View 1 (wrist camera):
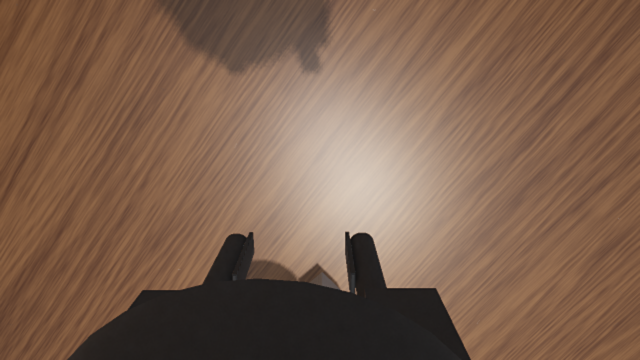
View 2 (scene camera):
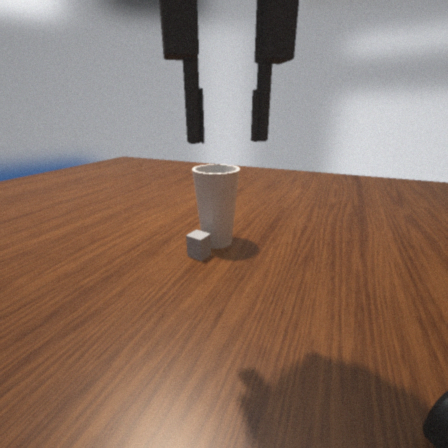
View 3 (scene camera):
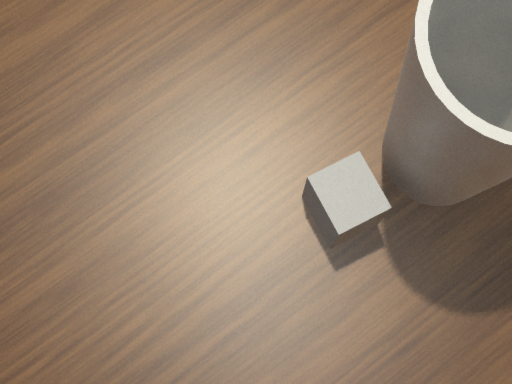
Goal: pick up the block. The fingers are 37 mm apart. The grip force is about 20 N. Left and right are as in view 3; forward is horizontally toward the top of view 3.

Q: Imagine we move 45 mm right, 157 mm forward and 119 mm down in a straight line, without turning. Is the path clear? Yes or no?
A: No
